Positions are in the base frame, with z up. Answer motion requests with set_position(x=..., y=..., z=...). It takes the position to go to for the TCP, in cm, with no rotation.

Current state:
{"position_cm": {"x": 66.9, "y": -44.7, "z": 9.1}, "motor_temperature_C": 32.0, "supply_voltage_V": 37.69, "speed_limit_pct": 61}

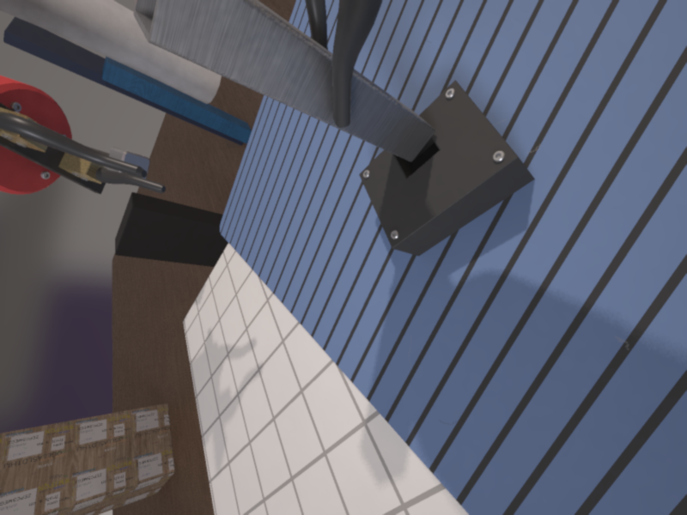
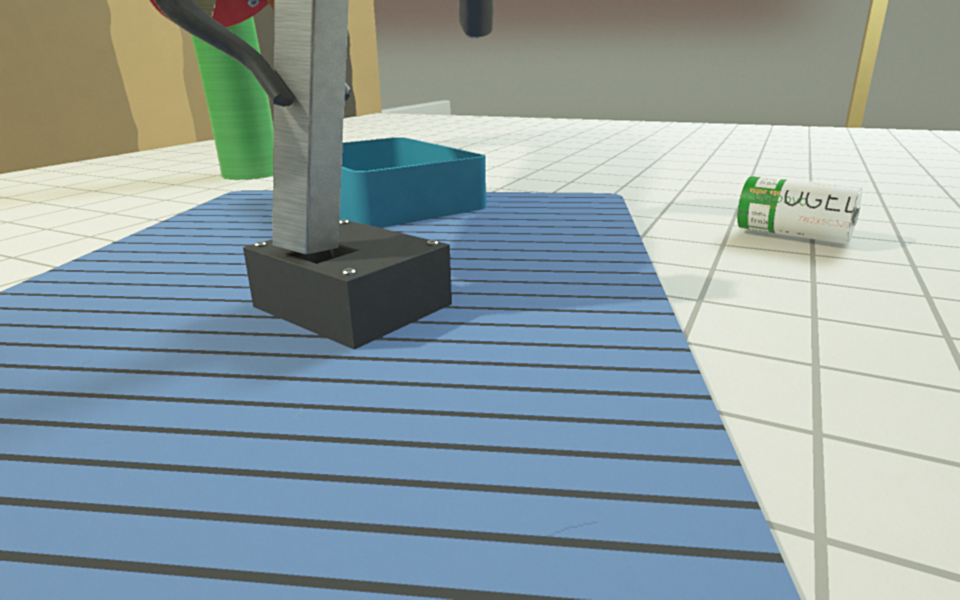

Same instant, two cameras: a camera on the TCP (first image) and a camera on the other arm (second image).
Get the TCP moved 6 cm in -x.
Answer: set_position(x=60.9, y=-44.7, z=9.1)
